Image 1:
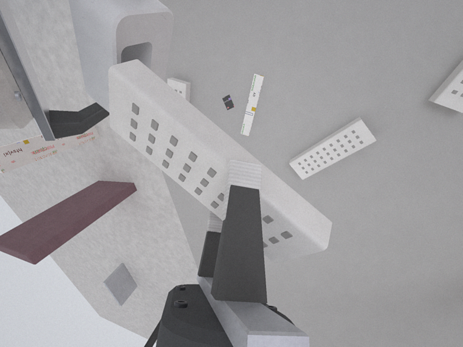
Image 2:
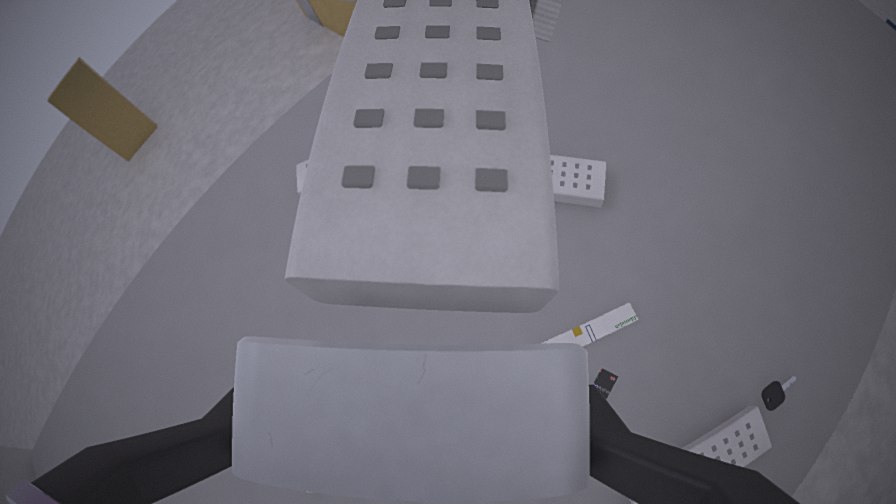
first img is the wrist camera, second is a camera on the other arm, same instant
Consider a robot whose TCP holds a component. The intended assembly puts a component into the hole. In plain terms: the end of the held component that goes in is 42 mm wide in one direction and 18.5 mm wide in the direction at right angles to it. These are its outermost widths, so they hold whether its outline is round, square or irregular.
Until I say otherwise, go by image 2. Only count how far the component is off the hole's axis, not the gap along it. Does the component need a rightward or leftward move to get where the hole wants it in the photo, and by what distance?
Rightward, 1 mm
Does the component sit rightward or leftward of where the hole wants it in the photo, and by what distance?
Leftward, 1 mm
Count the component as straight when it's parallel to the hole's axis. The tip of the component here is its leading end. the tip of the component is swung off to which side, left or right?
left
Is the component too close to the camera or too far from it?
Too close
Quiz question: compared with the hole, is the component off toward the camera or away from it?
Toward it
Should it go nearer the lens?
No
